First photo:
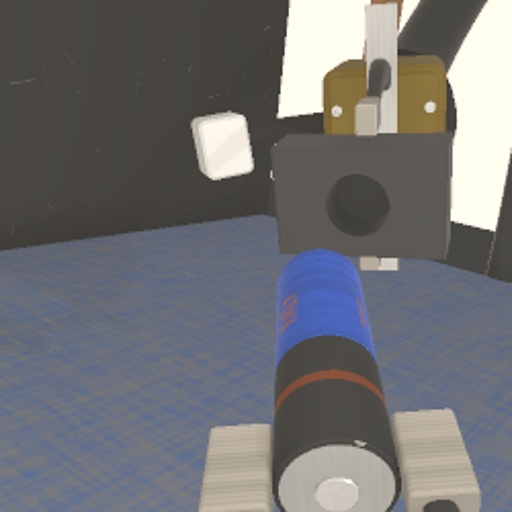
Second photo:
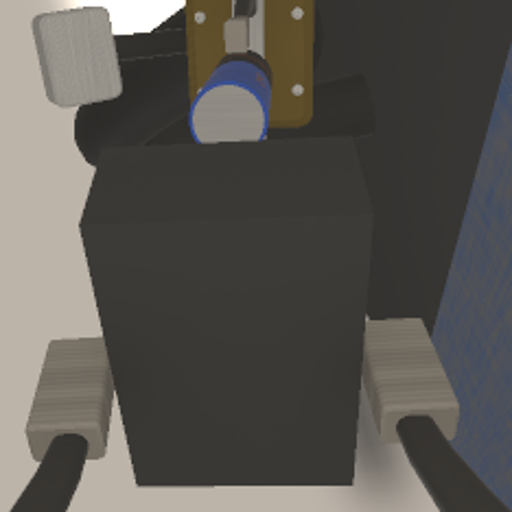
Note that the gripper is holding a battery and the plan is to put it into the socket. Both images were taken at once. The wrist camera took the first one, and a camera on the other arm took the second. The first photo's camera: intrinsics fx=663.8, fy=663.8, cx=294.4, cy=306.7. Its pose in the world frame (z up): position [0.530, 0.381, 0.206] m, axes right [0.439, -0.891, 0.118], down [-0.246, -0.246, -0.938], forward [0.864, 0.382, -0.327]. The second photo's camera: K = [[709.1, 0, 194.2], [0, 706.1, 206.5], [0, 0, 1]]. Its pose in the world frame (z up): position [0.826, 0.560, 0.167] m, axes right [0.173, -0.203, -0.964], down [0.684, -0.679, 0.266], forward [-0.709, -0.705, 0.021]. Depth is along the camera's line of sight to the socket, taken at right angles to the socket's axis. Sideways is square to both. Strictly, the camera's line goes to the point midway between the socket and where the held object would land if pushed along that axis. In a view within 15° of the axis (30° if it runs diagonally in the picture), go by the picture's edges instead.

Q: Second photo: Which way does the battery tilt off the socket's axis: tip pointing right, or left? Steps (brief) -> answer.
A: Tip at (228, 120)
50 mm back along its center line: (239, 88)
If it were straight, that would be at (229, 46)
The difference has a component of 10.6 px right
At about 3.08 px/mm, that's 10.6 / 3.08 = 3.4 mm
Its rear end leans asin(3.4 / 50) = 4° that way, so its tip points left
=> Left

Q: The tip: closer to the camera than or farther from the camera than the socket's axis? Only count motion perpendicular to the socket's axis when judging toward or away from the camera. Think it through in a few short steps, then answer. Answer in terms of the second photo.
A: The second photo: tip at (228, 120), socket at (236, 281)
The first photo: tip at (318, 286), socket at (357, 206)
Let g be the gap along the axis, d the offset away from the second photo's camera, and s the offset to the right in the second photo
s ≈ -2.0 mm
In the second photo it looks 42.5 mm out along the axis: 0.66 g - 0.75 d - 0.01 s = 42.5
In the first photo it looks 2.0 mm across the axis (right is positive): 0.82 d + 0.57 s = 2.0
Solving: g = 68.7 mm, d = 3.8 mm
=> Farther

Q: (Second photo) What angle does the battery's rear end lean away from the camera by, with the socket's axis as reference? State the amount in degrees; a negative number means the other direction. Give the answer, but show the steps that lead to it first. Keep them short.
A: Tip at (228, 120)
50 mm back along its center line: (239, 88)
If it were straight, that would be at (229, 46)
The difference has a component of 39.2 px farther from the camera
At about 2.84 px/mm, that's 39.2 / 2.84 = 13.8 mm
Its rear end leans asin(13.8 / 50) = 16° that way, so its tip points closer to the camera
=> 16

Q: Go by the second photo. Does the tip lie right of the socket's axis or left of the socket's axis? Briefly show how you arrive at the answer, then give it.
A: Tip at (228, 120), socket at (236, 281)
Gap along the axis ≈ 68.7 mm
Pushed straight in, it lands at (225, 297)
Its miss has a component of 11.0 px left
Scale that way ≈ 5.47 px/mm
Offset = 11.0 / 5.47 = 2.0 mm
=> Left
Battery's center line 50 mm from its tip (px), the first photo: (330, 411)
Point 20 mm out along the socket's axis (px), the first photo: (345, 226)
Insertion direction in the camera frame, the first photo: [0.27, -0.45, 0.85]
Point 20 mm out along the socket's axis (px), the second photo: (236, 217)
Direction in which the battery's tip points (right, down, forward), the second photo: [-0.12, 0.33, -0.94]
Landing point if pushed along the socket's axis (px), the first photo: (367, 200)
